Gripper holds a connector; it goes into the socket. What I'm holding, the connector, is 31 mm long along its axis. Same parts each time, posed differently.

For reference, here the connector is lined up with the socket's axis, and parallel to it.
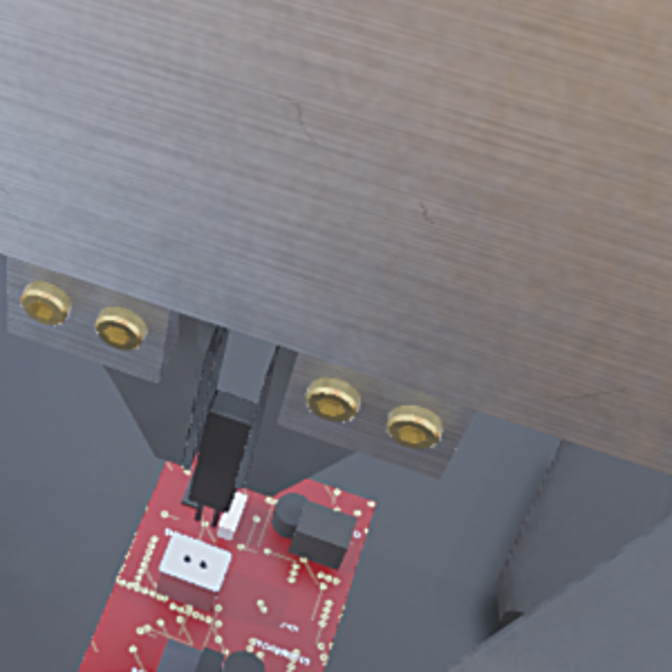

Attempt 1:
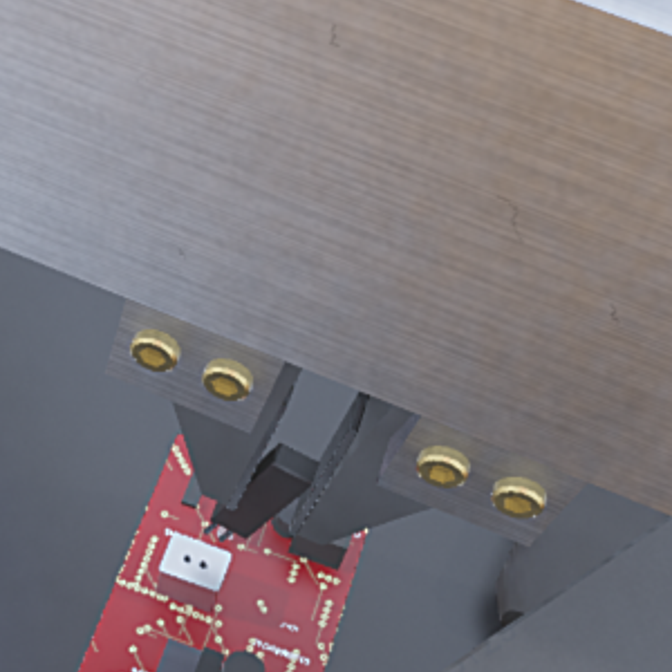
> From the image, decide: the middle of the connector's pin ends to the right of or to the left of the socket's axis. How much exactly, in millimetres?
Right, 2 mm
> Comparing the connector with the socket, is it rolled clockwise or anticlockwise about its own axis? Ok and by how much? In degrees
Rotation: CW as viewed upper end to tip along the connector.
0°
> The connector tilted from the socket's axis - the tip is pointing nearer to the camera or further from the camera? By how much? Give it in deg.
Further, 5°
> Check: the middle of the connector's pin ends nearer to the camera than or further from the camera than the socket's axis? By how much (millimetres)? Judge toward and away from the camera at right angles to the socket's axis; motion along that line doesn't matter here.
Further, 2 mm
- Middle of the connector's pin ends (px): [213, 535]
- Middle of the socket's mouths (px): [195, 561]
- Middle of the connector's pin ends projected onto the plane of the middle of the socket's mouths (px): [209, 553]

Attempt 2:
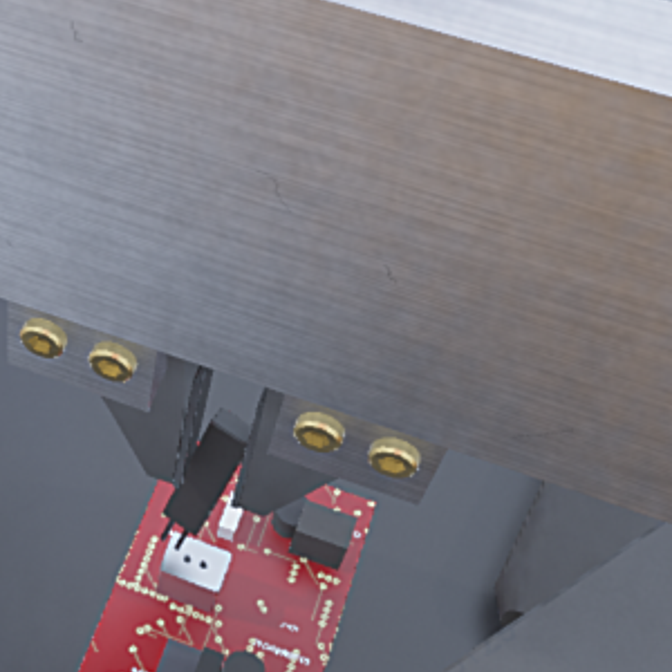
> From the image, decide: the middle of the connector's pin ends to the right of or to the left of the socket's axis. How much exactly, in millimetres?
Left, 4 mm
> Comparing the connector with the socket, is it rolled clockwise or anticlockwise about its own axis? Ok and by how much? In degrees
Clockwise, 12°
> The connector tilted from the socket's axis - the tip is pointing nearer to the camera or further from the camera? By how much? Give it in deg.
Nearer, 7°
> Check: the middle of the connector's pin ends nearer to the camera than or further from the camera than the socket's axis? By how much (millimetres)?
Further, 1 mm
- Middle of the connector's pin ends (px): [169, 543]
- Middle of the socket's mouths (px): [195, 561]
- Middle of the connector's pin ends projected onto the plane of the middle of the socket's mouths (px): [168, 550]

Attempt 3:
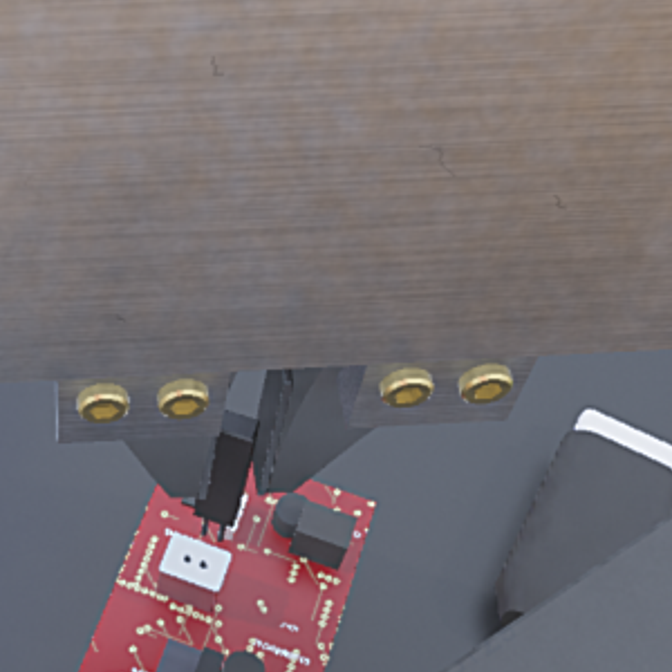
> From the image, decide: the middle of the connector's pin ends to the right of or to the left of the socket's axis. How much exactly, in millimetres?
Right, 1 mm
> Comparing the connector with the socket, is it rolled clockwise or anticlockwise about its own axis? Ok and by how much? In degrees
0°
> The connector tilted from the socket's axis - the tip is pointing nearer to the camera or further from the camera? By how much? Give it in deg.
0°
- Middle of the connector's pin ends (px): [212, 536]
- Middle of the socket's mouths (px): [195, 561]
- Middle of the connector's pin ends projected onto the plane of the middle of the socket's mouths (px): [205, 563]

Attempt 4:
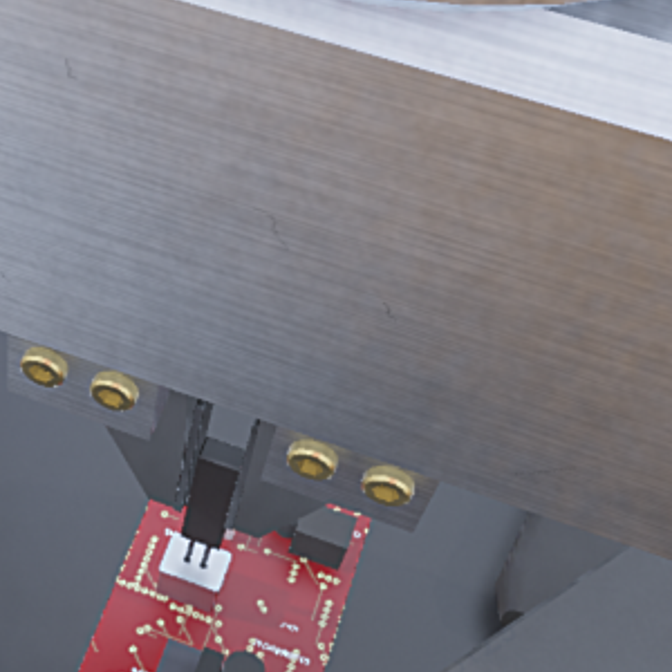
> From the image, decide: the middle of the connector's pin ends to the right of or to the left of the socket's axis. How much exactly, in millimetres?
0 mm
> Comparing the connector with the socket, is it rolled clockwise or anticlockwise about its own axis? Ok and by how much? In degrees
0°
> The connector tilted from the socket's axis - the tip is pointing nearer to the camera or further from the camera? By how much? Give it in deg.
0°
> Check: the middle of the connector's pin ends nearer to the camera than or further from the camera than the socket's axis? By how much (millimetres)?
0 mm
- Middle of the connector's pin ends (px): [197, 556]
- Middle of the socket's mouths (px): [195, 561]
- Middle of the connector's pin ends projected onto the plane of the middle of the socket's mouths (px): [195, 561]

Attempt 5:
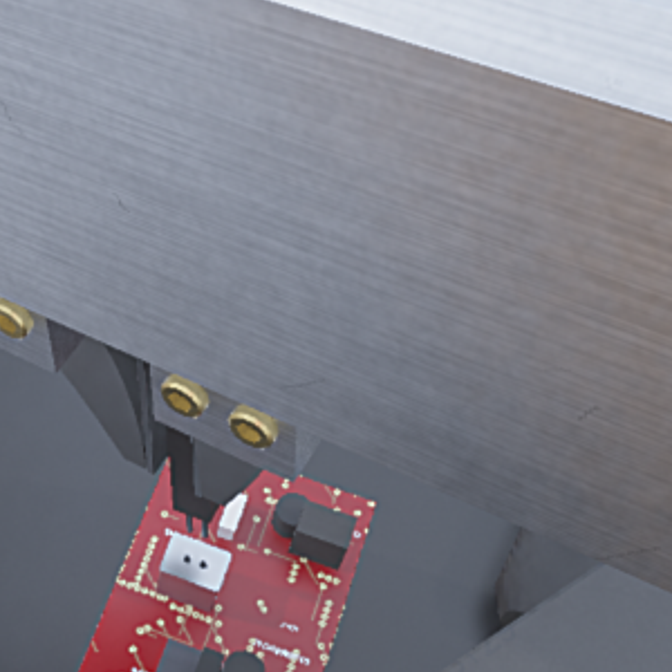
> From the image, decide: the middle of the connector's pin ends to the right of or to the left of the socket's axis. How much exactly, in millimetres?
Left, 1 mm
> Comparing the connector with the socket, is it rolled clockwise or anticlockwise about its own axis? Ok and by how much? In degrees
Clockwise, 6°
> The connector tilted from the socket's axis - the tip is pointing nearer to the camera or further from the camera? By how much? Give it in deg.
Nearer, 1°
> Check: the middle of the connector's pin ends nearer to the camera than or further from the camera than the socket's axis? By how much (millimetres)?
Further, 3 mm
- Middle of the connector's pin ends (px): [197, 533]
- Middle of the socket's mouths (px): [195, 561]
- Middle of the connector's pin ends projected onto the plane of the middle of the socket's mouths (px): [194, 545]

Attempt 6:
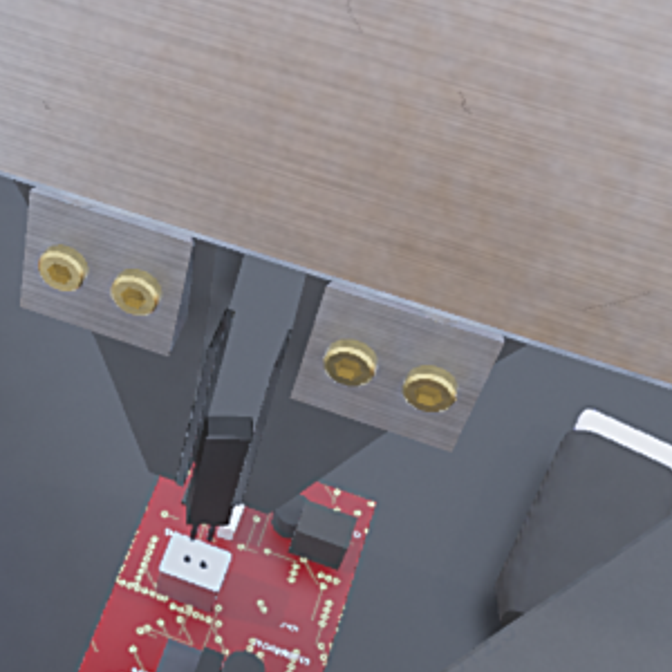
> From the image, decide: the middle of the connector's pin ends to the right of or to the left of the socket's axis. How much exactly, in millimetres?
0 mm
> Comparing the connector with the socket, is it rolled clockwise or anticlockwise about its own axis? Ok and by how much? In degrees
Anticlockwise, 21°
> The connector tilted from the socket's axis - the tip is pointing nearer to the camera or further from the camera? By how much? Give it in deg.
0°
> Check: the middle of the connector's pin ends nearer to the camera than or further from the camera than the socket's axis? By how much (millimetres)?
Nearer, 2 mm
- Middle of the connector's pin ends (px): [201, 538]
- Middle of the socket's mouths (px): [195, 561]
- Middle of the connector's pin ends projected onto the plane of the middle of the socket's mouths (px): [193, 570]

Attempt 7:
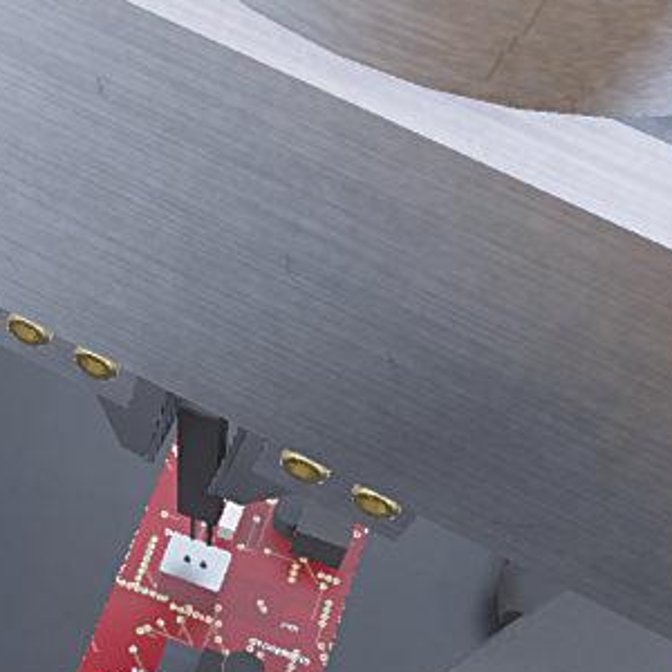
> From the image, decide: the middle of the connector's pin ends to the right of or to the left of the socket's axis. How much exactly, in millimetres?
0 mm
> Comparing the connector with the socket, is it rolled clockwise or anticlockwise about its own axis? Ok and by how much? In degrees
Clockwise, 5°
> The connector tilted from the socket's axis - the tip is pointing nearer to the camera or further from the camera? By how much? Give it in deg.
Nearer, 7°
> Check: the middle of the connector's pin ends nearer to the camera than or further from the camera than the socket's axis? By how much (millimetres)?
Further, 1 mm
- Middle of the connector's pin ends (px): [201, 541]
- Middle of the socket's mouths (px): [195, 561]
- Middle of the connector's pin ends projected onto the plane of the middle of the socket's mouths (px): [197, 555]
